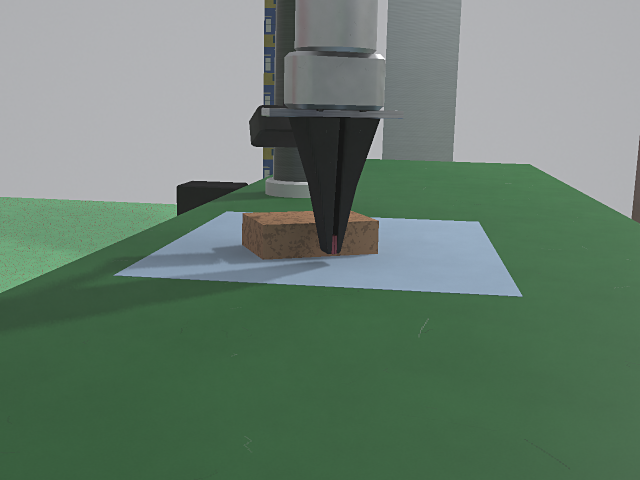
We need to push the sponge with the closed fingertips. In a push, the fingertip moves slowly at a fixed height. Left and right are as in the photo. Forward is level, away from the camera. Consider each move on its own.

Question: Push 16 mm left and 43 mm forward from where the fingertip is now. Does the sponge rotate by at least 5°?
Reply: No

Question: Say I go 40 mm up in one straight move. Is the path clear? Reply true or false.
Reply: true

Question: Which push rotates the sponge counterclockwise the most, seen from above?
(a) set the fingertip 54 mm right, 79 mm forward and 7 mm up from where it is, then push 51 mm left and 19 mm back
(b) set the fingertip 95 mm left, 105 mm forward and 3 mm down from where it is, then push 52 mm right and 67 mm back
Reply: (b)

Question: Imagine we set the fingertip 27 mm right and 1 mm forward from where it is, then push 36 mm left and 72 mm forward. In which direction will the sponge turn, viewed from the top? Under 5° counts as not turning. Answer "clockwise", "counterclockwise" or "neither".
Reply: counterclockwise

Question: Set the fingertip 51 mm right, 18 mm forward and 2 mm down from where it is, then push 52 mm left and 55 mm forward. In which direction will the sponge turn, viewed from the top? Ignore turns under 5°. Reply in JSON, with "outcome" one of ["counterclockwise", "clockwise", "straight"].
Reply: {"outcome": "counterclockwise"}

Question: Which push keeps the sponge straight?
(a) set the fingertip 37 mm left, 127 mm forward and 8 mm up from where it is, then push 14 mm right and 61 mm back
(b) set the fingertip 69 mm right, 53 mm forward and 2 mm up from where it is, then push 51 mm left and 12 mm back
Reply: (a)

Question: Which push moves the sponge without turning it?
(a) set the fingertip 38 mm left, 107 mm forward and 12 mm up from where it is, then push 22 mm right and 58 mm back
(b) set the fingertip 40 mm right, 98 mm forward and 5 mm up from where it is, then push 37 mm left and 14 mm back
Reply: (a)

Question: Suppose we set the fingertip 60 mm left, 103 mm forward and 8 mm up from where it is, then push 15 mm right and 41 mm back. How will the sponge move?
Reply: It slides, and turns counterclockwise by about 15° (seen from above).

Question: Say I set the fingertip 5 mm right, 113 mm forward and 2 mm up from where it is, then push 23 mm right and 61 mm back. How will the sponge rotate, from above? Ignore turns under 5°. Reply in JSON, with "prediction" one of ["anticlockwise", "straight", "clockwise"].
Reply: {"prediction": "clockwise"}

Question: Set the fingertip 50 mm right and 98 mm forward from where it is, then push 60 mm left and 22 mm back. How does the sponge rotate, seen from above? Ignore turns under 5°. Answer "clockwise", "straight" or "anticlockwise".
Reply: anticlockwise

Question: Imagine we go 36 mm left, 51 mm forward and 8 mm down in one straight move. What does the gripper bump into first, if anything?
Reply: The sponge

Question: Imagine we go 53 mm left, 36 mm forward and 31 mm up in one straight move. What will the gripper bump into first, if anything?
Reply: The sponge
